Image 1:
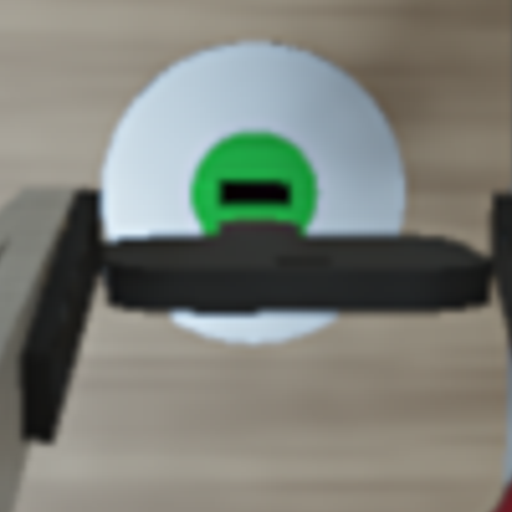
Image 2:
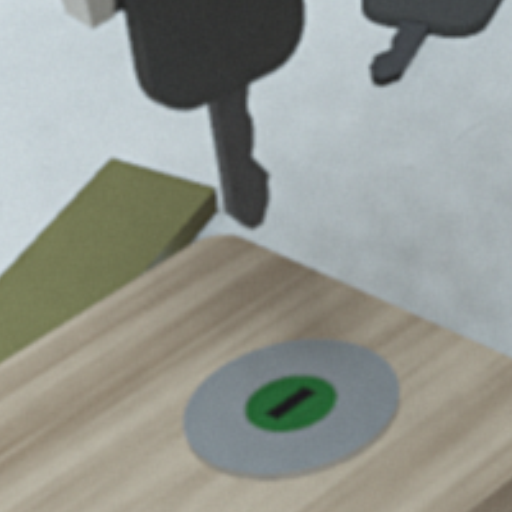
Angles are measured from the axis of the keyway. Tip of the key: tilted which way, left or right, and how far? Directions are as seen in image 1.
4° to the left

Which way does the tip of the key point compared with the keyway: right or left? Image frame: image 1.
Left

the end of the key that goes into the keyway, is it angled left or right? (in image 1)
left

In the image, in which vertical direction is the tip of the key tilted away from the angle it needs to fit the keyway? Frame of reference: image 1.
Down
